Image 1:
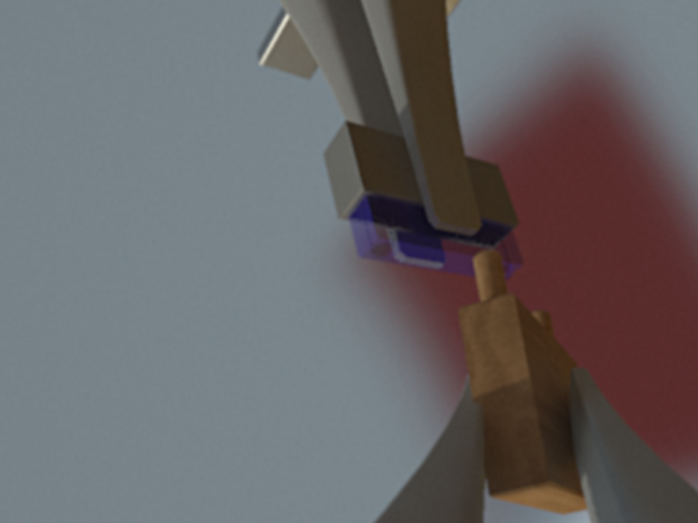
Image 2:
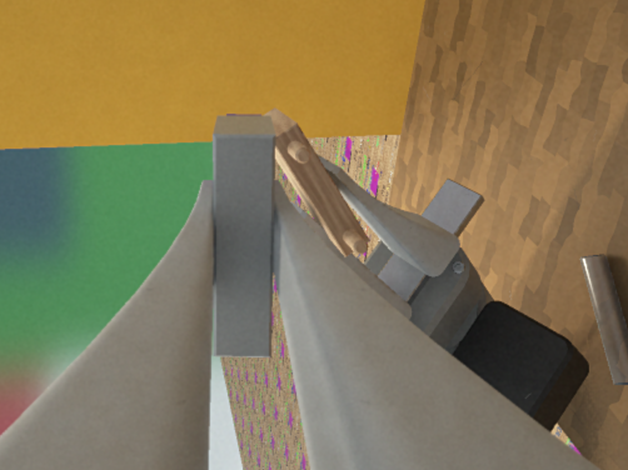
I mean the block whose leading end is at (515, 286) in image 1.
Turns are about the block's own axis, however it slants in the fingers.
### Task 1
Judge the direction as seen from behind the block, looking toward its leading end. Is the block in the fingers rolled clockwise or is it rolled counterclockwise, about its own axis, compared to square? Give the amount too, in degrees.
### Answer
Counterclockwise, 18°

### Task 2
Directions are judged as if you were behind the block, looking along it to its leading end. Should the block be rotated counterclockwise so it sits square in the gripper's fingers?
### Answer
No

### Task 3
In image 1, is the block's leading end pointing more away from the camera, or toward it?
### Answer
Away
